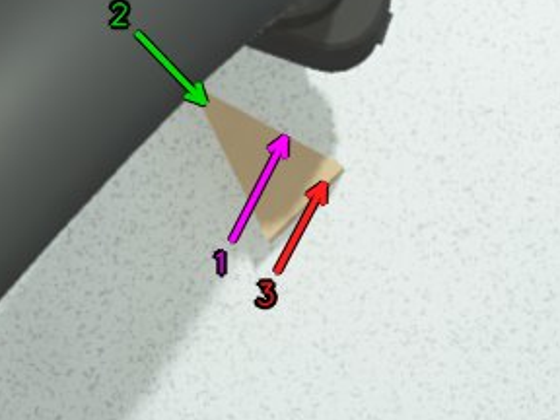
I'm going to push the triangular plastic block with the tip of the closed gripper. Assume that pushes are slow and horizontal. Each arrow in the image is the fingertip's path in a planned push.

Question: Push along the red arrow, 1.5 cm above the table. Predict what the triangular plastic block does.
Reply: It slides, and turns counterclockwise by about 10° (seen from above).
